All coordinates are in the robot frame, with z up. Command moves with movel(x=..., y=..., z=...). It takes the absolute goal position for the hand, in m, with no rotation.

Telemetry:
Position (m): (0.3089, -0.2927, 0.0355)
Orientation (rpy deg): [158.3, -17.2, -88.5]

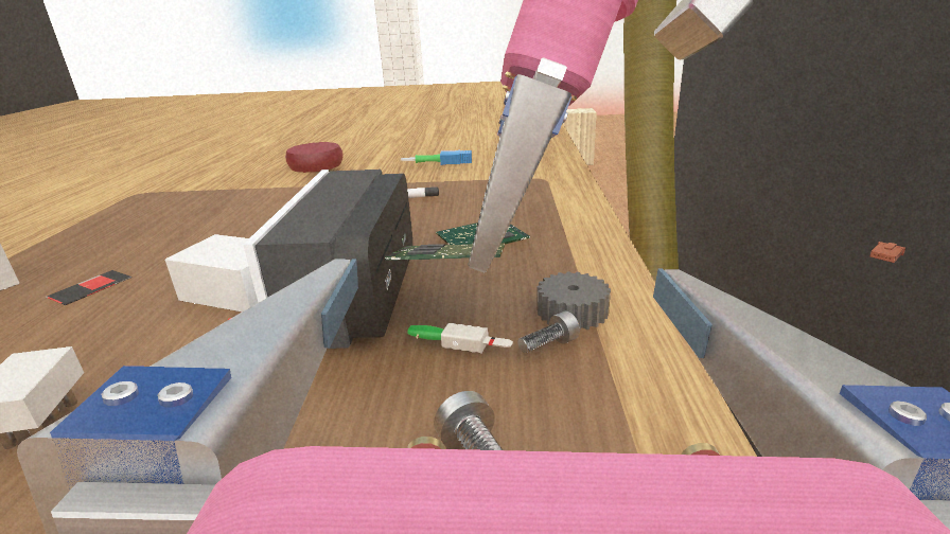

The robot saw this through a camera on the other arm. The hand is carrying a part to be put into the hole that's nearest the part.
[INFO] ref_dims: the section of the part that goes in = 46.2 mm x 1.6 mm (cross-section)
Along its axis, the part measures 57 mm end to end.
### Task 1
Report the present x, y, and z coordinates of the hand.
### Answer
(0.3089, -0.2927, 0.0355)
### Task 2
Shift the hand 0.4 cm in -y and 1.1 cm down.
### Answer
movel(x=0.3089, y=-0.2967, z=0.0245)
